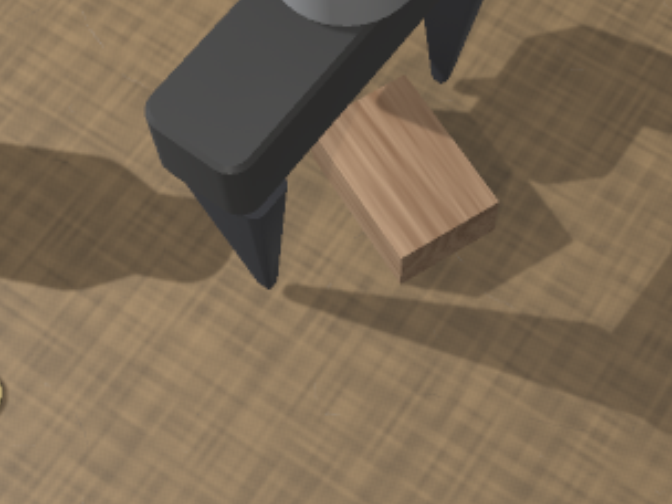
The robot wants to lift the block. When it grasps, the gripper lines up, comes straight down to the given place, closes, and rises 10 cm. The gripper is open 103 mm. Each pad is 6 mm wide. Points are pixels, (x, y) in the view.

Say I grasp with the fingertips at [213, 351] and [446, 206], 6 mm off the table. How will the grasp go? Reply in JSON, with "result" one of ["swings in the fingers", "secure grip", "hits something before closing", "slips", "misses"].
{"result": "hits something before closing"}
